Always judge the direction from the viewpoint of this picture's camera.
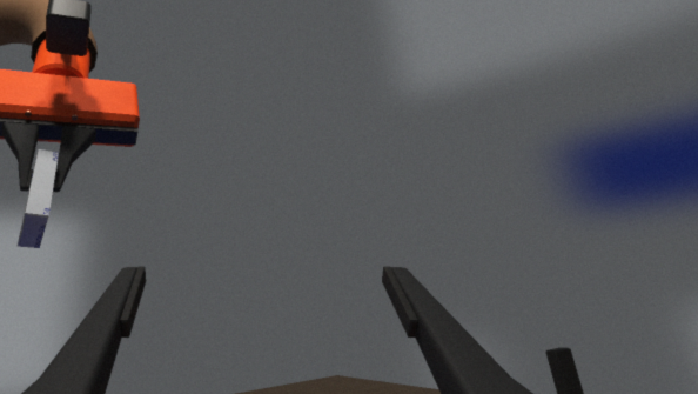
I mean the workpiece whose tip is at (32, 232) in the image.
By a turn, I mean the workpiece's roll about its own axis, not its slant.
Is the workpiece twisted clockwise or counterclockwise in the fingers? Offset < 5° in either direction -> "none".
Clockwise
